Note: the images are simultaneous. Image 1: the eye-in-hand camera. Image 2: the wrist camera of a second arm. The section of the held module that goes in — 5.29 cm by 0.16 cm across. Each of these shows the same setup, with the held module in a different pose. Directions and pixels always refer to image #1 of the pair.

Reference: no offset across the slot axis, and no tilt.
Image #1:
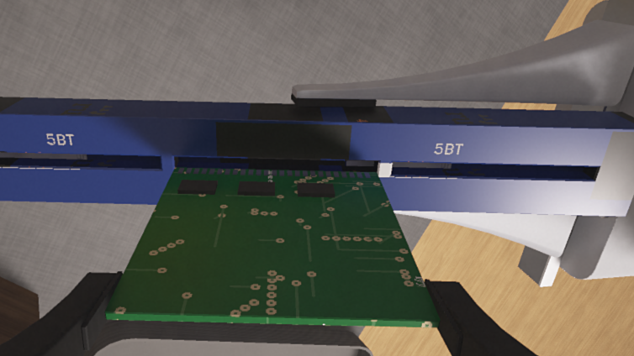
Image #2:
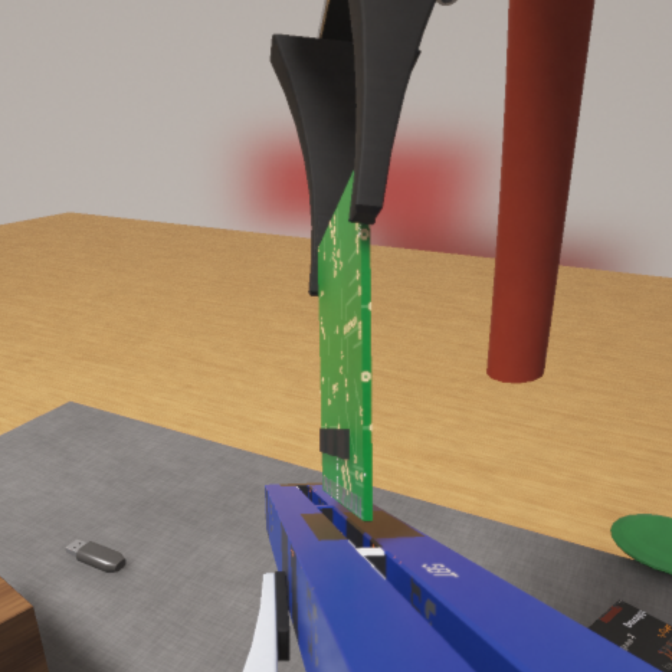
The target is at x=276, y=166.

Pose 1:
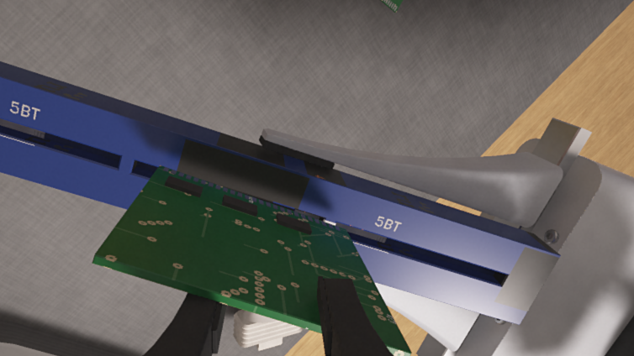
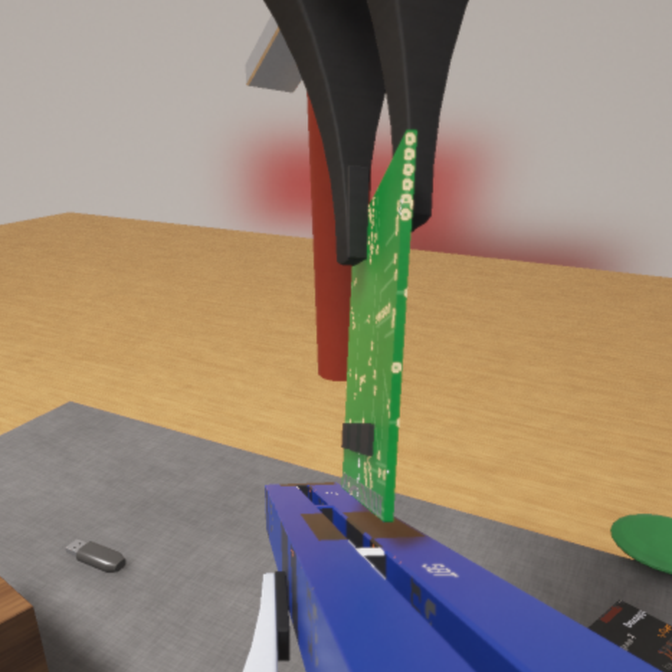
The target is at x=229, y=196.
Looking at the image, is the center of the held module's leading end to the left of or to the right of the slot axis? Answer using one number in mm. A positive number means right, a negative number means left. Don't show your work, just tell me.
6.8
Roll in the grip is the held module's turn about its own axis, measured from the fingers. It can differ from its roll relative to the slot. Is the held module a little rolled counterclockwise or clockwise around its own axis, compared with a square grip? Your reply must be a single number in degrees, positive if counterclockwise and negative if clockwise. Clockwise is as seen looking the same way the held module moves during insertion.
-19.3
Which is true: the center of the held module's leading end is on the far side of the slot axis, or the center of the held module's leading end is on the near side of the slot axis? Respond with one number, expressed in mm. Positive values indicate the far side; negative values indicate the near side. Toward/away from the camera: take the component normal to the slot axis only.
-1.5
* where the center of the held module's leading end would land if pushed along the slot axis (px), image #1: x=254, y=193

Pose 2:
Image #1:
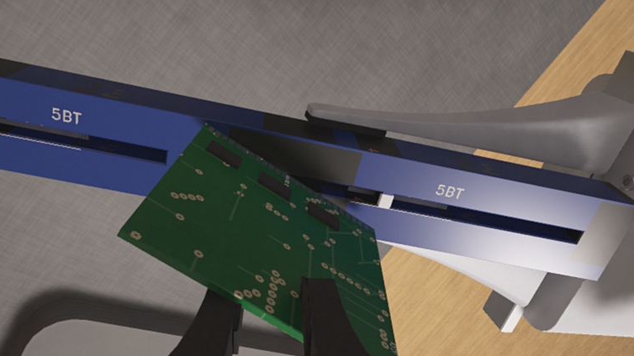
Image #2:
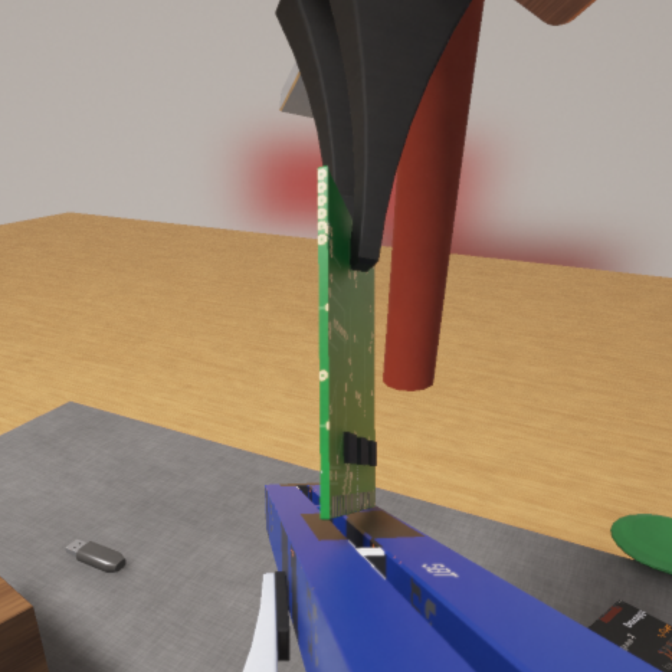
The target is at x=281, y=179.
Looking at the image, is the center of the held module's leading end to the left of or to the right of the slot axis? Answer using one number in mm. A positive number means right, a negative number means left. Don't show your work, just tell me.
2.7
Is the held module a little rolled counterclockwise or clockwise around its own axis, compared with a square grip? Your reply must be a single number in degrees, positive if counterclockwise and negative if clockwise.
-31.0
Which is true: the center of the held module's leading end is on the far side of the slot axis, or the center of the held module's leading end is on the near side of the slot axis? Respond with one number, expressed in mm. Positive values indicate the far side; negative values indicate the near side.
-1.1
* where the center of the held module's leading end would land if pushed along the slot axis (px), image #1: x=290, y=175

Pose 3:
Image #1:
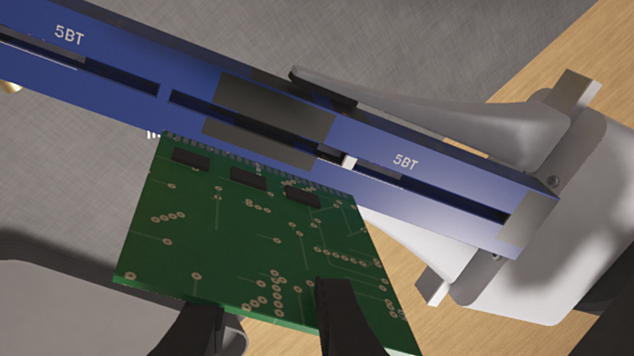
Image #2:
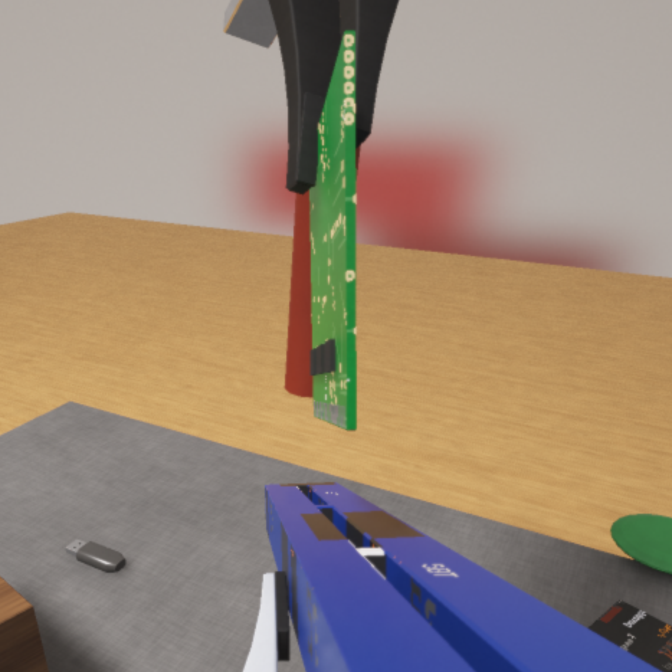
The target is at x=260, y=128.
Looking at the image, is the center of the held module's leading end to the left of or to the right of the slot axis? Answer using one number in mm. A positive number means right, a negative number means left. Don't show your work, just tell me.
0.5
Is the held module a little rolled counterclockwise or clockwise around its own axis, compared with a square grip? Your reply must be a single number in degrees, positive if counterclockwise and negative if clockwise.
-21.4
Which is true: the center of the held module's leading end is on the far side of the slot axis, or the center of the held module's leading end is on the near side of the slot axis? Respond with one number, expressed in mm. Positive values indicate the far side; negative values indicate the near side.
2.8
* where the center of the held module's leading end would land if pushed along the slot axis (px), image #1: x=261, y=137

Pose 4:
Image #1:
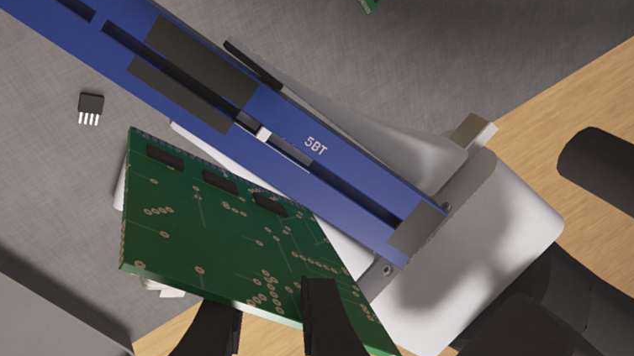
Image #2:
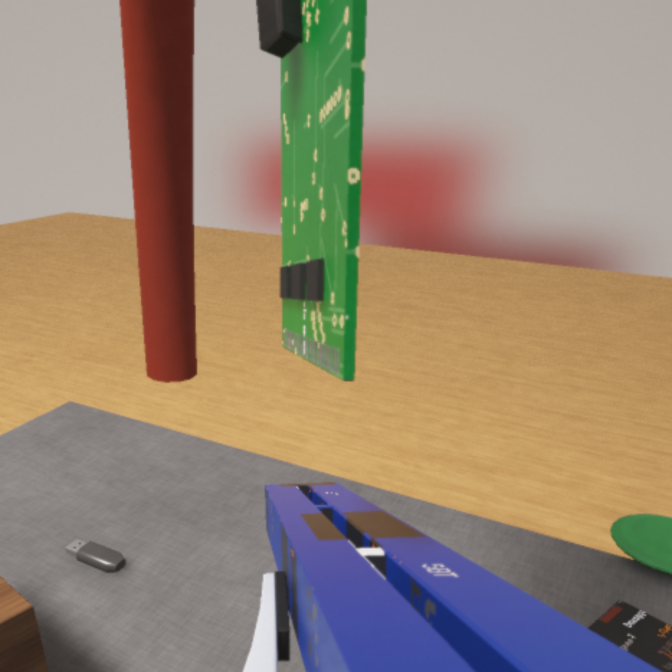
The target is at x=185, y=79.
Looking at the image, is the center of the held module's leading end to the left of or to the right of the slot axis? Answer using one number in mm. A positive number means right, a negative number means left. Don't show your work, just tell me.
12.6
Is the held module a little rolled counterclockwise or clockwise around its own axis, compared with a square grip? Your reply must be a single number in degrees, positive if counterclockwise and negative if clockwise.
-30.5
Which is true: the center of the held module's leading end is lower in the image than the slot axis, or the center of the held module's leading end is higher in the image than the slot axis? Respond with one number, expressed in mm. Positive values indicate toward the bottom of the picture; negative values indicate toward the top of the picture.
19.7
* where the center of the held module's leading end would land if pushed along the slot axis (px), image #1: x=228, y=142
